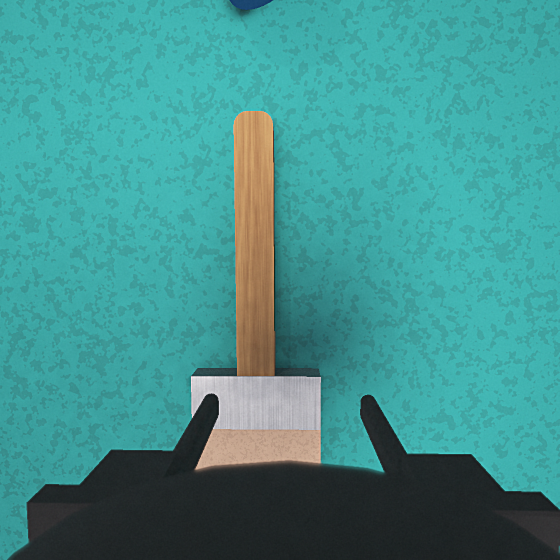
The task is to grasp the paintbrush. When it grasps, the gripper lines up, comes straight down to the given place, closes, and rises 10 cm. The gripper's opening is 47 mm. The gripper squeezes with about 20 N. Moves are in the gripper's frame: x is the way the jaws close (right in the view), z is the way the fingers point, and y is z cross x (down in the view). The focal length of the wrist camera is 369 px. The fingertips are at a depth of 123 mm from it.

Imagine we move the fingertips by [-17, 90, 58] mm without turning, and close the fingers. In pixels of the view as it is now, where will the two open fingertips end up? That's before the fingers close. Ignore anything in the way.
[208, 529] and [301, 531]

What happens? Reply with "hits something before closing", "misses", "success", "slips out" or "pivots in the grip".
misses
